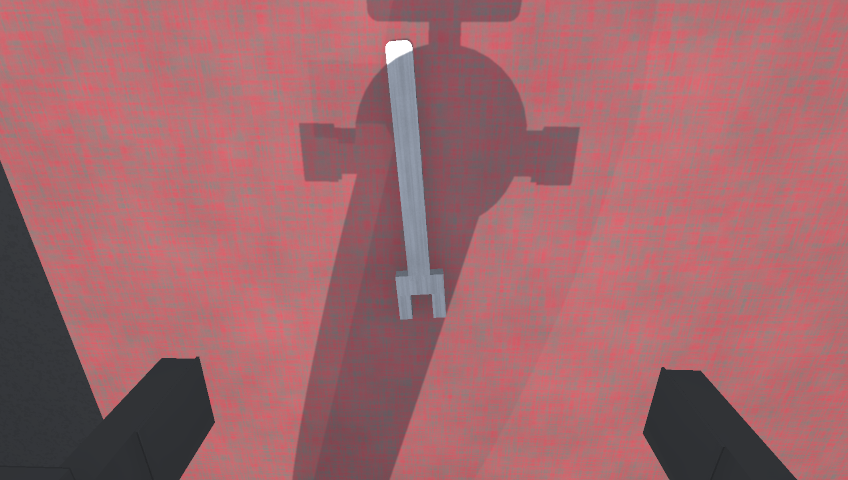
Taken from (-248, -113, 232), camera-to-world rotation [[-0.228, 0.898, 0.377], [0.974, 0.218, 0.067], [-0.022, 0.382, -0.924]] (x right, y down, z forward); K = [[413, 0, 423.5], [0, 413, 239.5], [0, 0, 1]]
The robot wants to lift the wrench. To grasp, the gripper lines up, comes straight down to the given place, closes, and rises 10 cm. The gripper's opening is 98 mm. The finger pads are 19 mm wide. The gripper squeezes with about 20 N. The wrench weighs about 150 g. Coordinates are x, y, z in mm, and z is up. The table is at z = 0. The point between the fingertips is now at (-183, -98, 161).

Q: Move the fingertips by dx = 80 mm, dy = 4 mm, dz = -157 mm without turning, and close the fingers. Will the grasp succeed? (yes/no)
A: yes
